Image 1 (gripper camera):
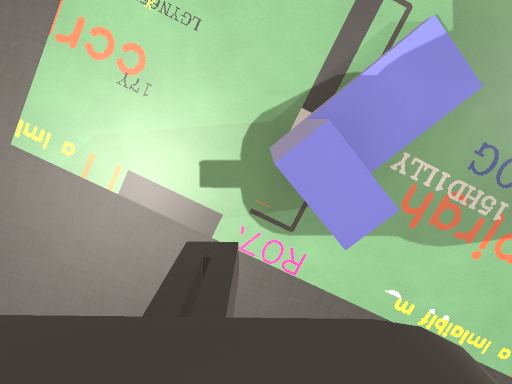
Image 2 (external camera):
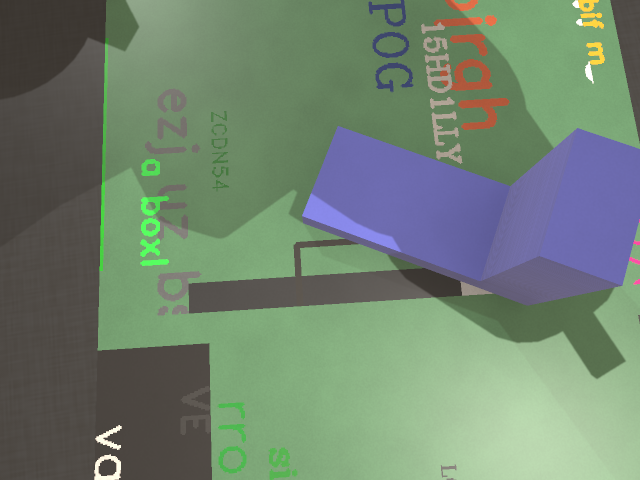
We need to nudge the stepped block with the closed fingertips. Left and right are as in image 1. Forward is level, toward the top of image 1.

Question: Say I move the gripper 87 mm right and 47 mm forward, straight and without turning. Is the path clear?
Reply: No.

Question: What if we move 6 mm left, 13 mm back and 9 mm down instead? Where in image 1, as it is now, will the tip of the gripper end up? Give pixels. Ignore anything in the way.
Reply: [202, 279]

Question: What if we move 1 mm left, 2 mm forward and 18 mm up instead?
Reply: [203, 273]

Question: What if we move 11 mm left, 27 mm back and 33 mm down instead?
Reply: [200, 284]
